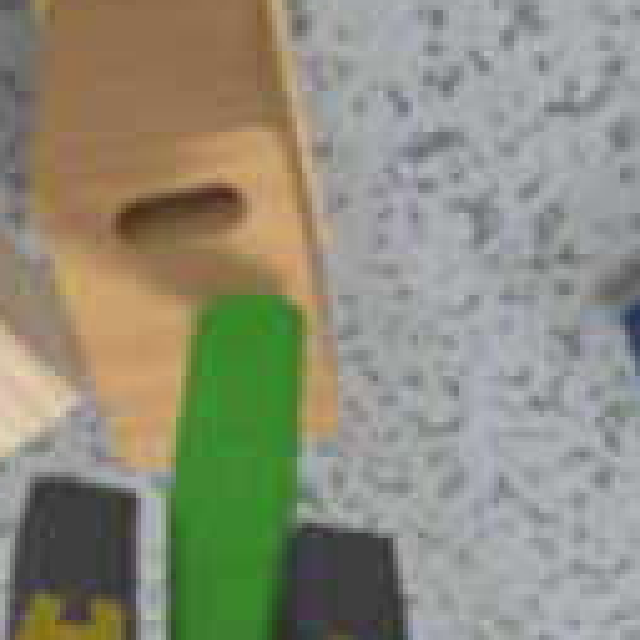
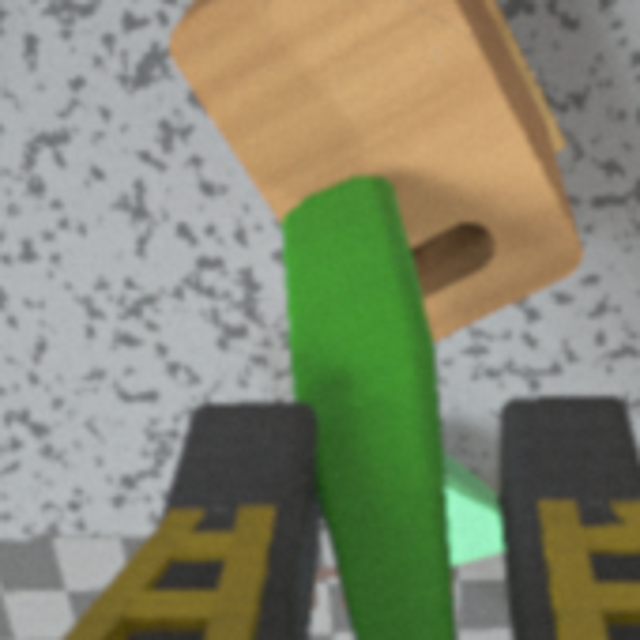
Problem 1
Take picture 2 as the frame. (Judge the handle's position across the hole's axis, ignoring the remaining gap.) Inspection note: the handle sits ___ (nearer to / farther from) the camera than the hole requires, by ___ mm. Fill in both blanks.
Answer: Nearer to, 8.0 mm

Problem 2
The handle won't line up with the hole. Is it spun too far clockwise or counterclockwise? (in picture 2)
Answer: It's spun 8° too far clockwise.

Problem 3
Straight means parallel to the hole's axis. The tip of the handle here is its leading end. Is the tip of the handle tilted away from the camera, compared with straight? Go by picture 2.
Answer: No

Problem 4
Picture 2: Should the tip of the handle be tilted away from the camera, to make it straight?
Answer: Yes

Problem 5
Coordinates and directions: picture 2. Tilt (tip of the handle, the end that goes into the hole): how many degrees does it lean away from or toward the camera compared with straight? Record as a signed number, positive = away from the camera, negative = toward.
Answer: -2°

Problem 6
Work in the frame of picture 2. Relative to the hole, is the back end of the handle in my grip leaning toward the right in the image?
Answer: Yes

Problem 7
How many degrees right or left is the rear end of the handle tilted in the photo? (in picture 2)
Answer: 7° right.

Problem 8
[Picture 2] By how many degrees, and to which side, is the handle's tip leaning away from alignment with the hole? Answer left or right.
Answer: 7 degrees, left

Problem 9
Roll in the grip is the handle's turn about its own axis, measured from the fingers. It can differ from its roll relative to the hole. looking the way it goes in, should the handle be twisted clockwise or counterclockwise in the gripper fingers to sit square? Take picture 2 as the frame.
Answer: clockwise

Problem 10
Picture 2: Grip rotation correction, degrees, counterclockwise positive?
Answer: -20°

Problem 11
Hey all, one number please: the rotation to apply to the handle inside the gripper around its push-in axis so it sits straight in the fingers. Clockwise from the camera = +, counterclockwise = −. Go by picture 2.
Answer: 20°

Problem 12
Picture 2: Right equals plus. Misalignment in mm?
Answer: -11.5 mm
